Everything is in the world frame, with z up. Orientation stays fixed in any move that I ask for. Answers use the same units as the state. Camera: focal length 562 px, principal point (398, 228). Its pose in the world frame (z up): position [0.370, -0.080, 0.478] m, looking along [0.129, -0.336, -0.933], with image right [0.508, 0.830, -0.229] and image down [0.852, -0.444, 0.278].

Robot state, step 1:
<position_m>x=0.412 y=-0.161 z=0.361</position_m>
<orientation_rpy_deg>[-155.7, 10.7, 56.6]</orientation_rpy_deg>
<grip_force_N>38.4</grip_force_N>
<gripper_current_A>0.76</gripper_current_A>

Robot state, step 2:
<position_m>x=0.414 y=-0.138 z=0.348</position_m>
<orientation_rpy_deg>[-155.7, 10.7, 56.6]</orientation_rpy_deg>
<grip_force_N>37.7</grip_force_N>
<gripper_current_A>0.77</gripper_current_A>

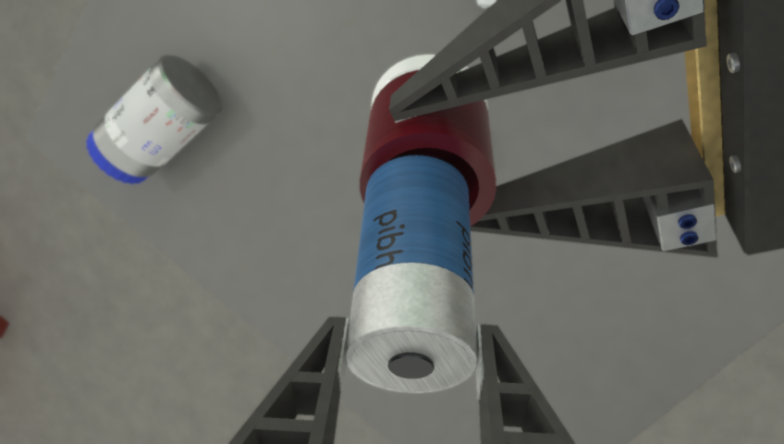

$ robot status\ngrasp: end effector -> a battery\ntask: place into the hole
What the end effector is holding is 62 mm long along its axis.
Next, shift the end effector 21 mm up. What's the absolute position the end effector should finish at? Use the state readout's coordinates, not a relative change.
x=0.414 y=-0.138 z=0.369
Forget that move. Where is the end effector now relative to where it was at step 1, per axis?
x=0.002 y=0.023 z=-0.013
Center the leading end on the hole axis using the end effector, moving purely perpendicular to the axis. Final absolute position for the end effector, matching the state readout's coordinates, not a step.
x=0.416 y=-0.135 z=0.347
